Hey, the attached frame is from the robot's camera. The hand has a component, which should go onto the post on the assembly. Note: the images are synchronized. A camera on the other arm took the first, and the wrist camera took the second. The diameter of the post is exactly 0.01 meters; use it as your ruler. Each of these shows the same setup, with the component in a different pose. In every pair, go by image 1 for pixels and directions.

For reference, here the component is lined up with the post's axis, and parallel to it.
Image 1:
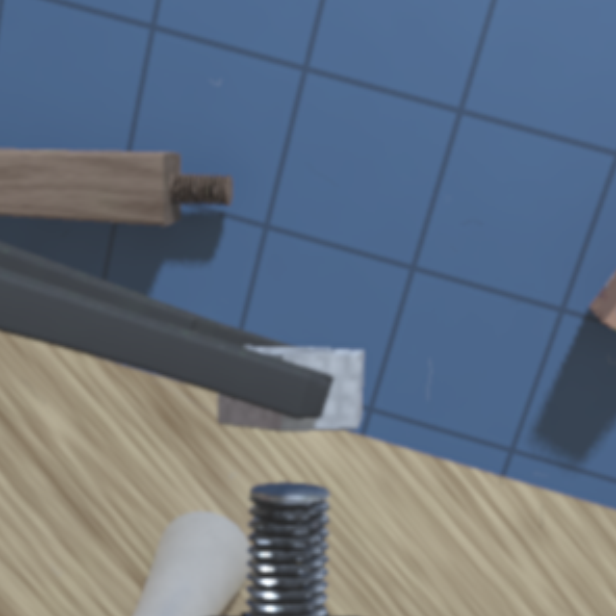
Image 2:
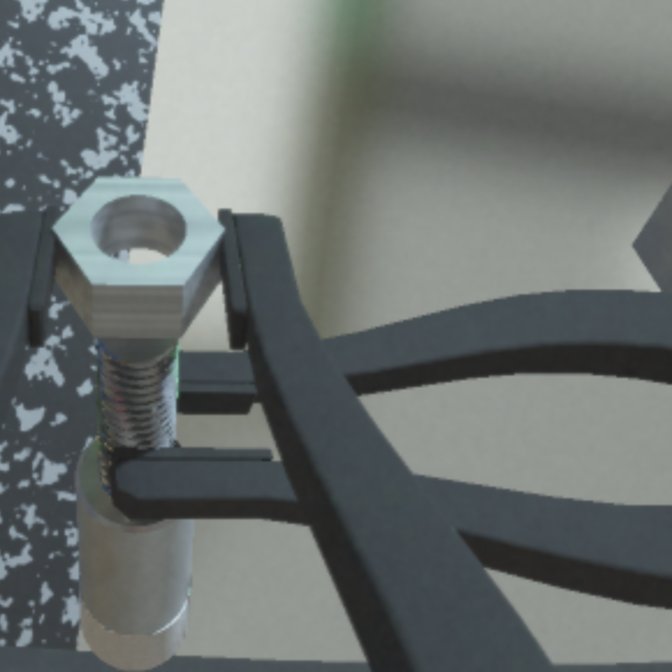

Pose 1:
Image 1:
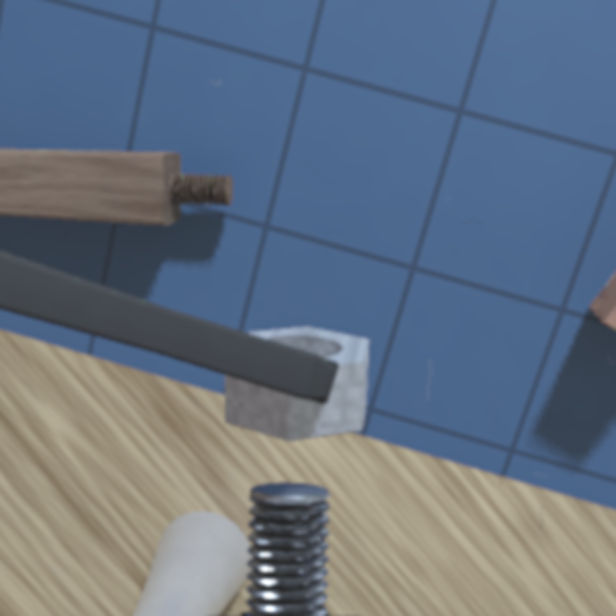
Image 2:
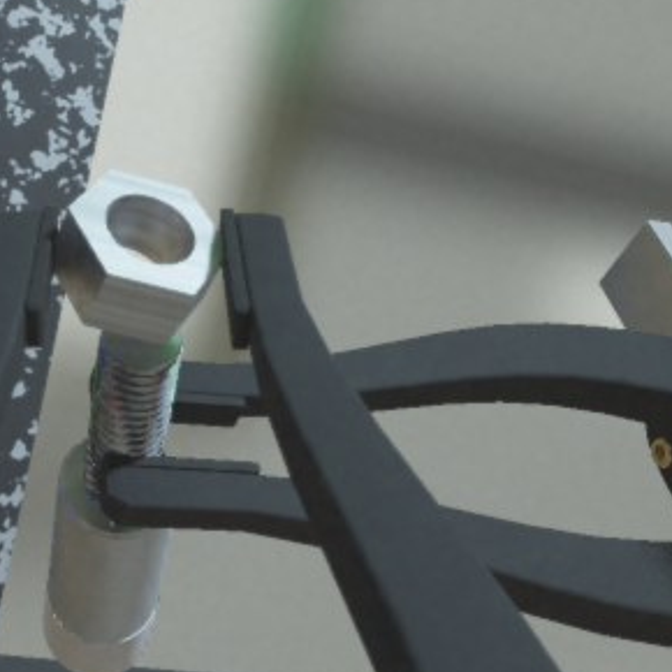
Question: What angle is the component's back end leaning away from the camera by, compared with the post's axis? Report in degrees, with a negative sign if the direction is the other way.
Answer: -14
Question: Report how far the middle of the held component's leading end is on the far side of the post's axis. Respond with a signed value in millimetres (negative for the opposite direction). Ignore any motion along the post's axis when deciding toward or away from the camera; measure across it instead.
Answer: 2.7
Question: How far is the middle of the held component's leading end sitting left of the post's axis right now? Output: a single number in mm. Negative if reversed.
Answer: -0.7
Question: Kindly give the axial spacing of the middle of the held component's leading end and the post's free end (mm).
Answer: 8.6 mm
